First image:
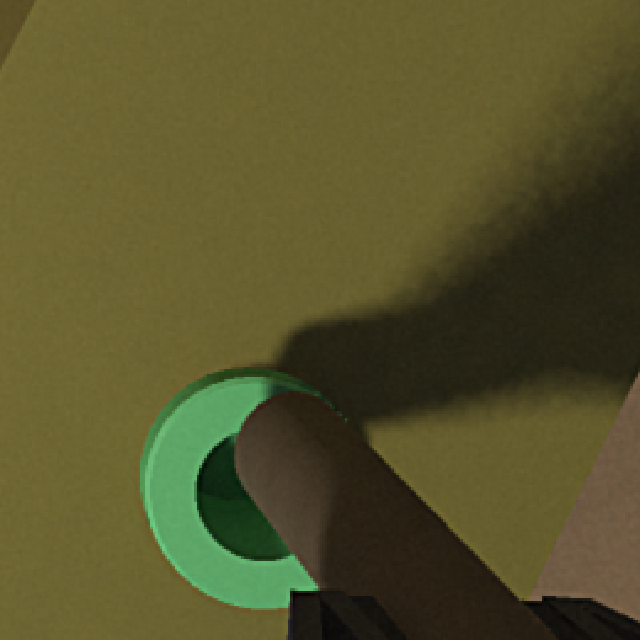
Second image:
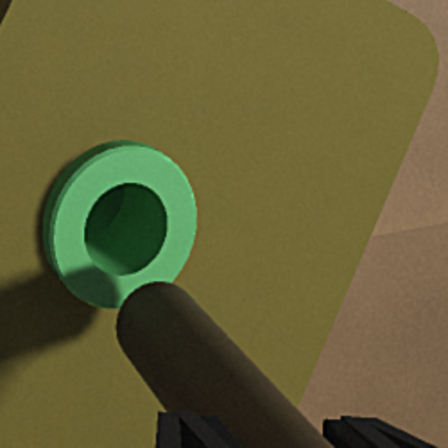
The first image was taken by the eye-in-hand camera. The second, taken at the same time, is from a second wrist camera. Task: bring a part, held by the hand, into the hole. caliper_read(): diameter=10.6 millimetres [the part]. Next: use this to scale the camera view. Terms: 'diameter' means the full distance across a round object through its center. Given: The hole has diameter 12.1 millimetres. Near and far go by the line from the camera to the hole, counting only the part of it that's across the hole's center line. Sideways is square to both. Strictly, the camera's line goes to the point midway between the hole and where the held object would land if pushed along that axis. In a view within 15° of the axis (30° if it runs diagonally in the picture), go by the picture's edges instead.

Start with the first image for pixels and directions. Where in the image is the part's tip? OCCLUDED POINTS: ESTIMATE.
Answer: (292, 452)

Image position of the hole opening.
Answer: (260, 495)

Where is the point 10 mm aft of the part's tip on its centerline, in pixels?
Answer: (357, 529)

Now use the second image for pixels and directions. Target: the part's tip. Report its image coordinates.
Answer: (157, 325)

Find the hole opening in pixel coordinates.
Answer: (126, 229)

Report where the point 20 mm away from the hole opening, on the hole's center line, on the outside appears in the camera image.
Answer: (239, 330)

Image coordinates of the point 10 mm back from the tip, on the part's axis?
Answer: (205, 383)

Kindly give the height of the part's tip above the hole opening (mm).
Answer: 7.1

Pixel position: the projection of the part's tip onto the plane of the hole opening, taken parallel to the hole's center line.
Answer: (123, 289)

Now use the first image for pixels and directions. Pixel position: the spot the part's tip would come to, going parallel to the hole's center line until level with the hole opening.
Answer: (262, 408)

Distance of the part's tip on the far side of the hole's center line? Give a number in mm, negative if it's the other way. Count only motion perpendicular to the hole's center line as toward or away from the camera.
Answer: -6.5

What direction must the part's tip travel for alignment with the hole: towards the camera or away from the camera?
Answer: away

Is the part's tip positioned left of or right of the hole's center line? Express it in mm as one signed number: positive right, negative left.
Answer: 4.5

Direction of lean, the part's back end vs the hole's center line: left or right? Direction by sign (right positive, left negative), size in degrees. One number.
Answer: 5

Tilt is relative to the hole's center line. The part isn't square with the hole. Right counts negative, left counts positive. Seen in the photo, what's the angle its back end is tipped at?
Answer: -5°

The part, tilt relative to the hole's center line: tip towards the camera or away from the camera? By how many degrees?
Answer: 5° towards
